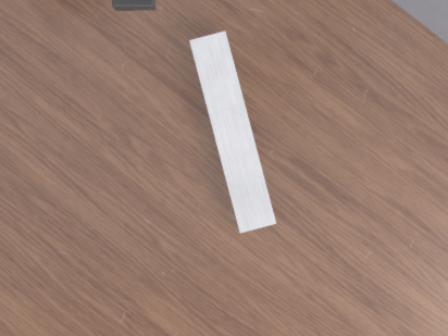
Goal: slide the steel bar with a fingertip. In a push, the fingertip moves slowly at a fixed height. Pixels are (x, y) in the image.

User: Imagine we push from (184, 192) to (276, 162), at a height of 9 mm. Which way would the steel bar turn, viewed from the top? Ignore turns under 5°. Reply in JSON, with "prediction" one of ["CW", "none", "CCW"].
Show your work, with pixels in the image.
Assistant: In the image, it goes mostly right.
The center of mass is at (233, 132).
The push's line passes below the center of mass.
Pushing right, below the center of mass, turns it counterclockwise.
Answer: {"prediction": "CCW"}
